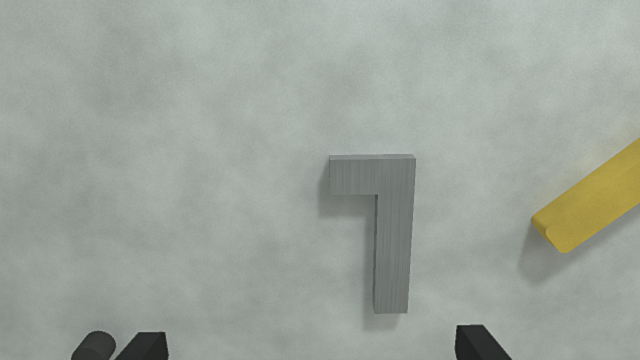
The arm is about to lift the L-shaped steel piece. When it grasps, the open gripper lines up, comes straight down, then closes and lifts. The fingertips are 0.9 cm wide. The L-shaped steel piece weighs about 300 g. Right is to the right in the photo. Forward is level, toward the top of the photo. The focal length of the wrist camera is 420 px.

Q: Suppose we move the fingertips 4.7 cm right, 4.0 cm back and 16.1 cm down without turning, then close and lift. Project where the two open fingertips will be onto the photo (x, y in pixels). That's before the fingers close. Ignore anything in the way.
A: (327, 230) and (443, 228)

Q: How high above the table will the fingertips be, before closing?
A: 0.6 cm

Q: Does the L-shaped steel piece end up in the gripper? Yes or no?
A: Yes

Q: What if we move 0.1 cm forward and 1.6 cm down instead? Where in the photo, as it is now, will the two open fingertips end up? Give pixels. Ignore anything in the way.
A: (184, 304) and (439, 298)
